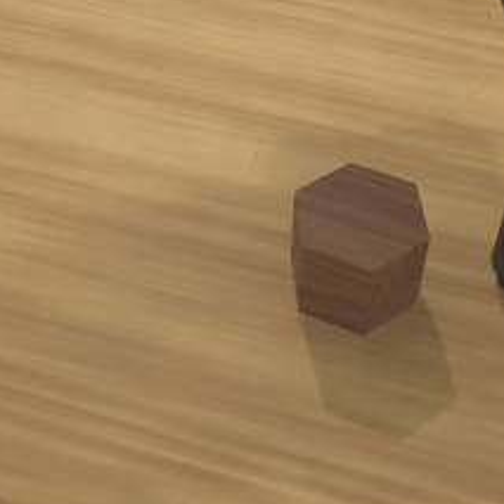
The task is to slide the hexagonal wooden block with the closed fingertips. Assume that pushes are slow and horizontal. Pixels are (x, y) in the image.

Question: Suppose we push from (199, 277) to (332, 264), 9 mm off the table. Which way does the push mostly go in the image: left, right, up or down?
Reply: right

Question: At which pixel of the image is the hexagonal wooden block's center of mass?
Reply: (356, 248)

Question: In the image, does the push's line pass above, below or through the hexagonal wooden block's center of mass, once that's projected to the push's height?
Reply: Through it

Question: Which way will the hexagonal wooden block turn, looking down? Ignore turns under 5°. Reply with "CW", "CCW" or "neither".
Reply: neither
